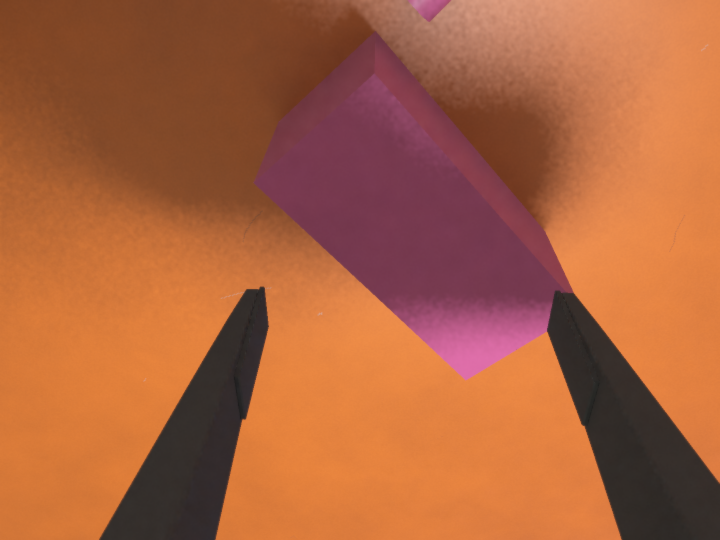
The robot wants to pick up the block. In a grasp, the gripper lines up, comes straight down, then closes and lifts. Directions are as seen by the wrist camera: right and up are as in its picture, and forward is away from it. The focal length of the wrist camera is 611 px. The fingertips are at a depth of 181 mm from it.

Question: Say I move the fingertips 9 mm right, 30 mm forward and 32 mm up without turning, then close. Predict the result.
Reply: It's held firmly, and lifts cleanly.
